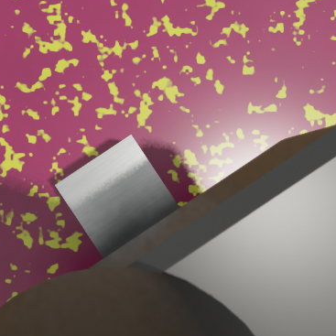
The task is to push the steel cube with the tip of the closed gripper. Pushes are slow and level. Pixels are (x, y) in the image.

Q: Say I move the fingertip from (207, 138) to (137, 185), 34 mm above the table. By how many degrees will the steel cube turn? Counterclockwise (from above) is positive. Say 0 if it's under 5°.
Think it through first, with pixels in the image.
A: In the image, it goes mostly left.
The center of mass is at (121, 195).
The push's line passes through the center of mass.
Pushing left, through the center of mass, slides it with almost no turn.
Answer: 0
